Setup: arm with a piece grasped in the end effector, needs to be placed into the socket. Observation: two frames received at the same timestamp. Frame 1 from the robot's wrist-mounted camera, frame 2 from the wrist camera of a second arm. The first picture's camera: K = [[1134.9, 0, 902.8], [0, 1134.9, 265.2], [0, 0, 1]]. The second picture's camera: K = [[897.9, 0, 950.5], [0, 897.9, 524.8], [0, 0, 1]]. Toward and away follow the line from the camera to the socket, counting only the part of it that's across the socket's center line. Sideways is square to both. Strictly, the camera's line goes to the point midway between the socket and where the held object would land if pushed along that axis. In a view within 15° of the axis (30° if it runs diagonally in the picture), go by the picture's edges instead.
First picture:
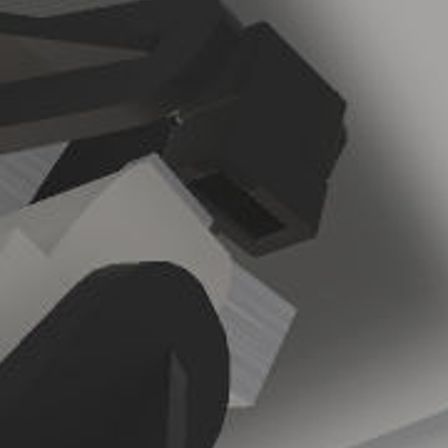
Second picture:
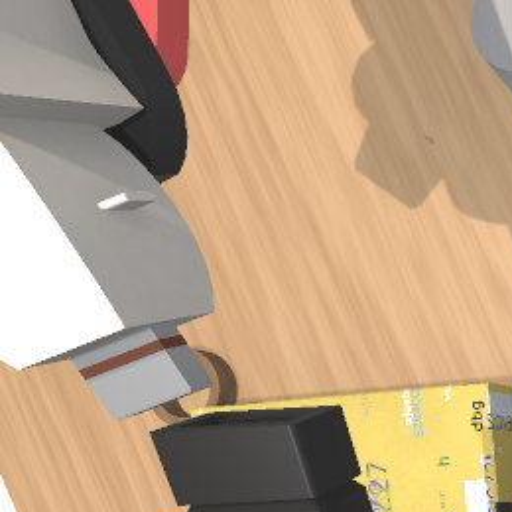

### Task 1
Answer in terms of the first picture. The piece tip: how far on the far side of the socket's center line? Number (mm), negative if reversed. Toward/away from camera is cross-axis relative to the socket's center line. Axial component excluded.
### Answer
-3.0
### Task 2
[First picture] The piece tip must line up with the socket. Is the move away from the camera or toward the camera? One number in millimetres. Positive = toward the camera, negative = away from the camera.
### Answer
-3.0
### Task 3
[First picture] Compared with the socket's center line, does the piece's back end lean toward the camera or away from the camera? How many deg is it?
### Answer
Toward, 10.5°
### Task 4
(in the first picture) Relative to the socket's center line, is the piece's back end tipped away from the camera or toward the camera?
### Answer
Toward
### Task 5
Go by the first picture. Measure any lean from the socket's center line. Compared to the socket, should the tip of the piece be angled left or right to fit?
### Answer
Left.
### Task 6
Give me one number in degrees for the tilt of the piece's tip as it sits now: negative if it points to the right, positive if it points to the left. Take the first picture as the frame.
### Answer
-12.8°
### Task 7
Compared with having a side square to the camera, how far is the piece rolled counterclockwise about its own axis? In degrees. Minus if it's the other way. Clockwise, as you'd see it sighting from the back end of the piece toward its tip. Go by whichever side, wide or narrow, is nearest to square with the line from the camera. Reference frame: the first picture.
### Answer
-22.1
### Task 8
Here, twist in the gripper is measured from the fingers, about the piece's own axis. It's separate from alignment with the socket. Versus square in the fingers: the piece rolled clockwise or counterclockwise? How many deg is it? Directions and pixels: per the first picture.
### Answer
Counterclockwise, 17.1°
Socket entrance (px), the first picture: [239, 208]
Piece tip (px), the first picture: [173, 191]
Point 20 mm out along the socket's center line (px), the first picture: [196, 353]
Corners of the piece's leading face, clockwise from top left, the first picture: [132, 162], [156, 153], [213, 219], [189, 227]
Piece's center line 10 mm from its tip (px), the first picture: [126, 243]
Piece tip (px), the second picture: [165, 403]
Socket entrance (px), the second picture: [249, 418]
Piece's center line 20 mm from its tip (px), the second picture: [35, 213]
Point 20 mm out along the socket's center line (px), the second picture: [183, 223]
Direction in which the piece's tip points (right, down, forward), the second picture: [0.33, 0.88, 0.35]
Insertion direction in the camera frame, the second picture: [0.05, 0.93, 0.36]
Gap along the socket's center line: 2.5 mm
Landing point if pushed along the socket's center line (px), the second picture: [173, 425]
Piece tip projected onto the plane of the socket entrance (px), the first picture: [179, 174]
